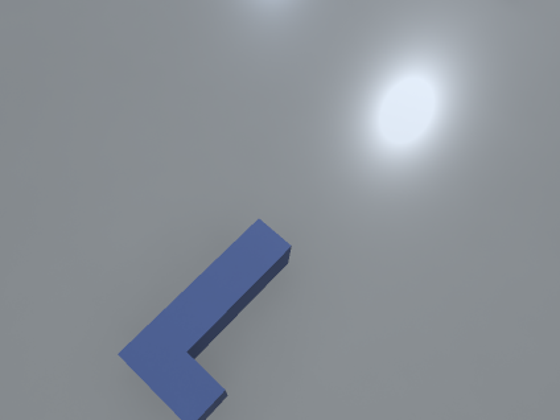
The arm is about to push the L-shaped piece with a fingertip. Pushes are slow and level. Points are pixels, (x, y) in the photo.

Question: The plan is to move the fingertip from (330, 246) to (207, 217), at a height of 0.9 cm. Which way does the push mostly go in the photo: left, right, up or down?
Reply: left

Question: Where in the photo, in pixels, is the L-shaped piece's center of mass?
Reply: (206, 322)

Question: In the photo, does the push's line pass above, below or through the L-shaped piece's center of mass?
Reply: Above it

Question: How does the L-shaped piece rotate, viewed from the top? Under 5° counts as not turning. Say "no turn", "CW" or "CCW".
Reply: CCW
